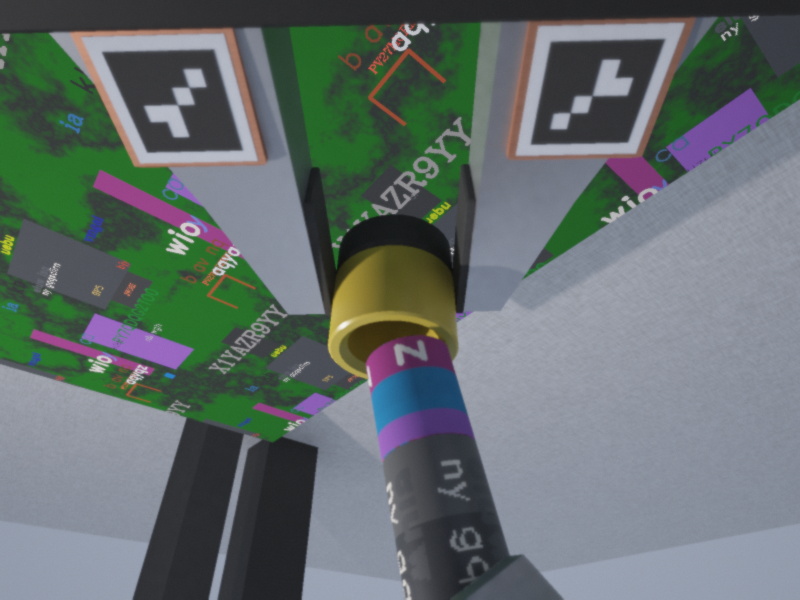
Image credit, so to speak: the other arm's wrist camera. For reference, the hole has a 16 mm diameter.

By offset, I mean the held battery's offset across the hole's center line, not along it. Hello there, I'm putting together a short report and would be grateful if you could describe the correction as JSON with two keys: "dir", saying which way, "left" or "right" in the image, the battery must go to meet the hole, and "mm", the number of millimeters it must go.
{"dir": "left", "mm": 2}

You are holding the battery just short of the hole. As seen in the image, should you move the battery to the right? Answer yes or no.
No

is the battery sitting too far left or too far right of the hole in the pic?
too far right

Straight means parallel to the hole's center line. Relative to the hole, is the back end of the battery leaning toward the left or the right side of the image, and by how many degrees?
Toward the right side, 11 degrees

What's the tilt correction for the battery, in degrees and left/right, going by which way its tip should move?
11° right
